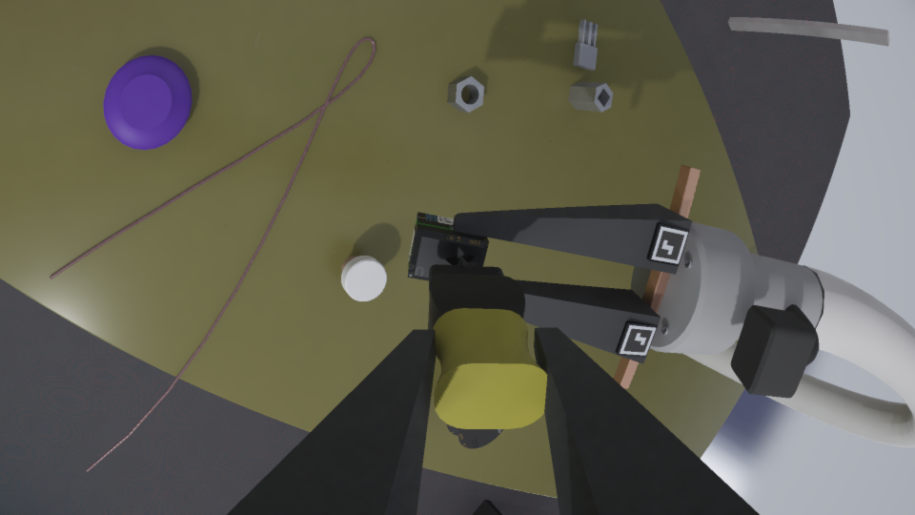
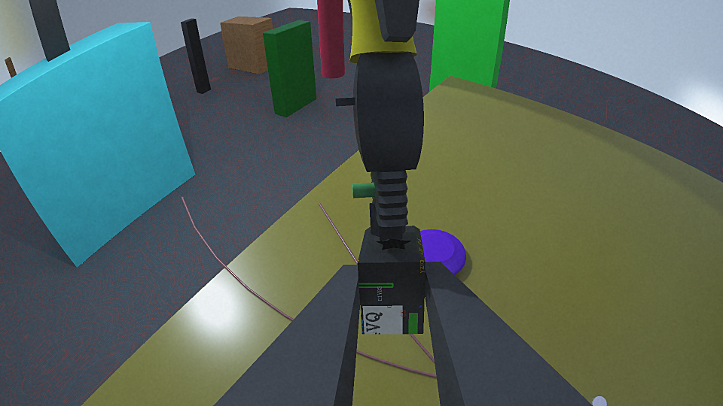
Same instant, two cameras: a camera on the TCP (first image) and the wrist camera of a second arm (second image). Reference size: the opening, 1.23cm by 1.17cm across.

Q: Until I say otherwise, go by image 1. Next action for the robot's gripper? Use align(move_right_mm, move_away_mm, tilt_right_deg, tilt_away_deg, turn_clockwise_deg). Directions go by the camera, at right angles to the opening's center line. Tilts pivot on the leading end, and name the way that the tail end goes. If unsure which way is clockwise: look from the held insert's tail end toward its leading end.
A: align(-0.7, -2.0, 0, 0, 9)
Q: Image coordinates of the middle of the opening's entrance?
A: [460, 262]
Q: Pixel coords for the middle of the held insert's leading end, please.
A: [464, 269]
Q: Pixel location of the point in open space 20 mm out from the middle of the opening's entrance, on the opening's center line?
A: [465, 280]
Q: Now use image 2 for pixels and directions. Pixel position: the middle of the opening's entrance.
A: [393, 243]
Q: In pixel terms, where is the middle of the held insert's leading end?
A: [389, 235]
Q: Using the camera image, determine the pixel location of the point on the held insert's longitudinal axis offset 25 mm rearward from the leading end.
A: [386, 159]
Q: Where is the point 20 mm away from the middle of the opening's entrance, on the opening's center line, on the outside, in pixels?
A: [392, 185]
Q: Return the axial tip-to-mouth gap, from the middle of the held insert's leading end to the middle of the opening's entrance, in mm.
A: 3.5
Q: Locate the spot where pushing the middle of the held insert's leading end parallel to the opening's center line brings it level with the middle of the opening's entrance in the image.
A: [389, 245]
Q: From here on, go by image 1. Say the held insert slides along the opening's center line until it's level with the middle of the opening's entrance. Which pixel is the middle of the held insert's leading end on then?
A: [463, 266]
